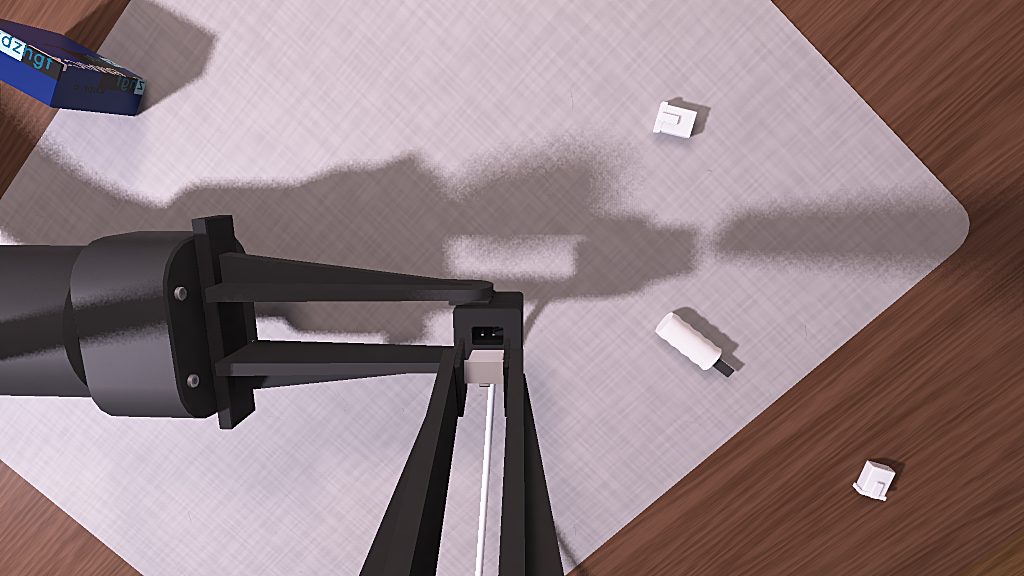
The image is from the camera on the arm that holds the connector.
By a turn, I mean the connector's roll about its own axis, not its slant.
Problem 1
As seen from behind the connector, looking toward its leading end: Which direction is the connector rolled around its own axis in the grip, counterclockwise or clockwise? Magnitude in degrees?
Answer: 0°
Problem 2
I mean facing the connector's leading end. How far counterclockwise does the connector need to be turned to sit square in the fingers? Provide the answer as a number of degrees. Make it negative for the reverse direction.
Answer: 0
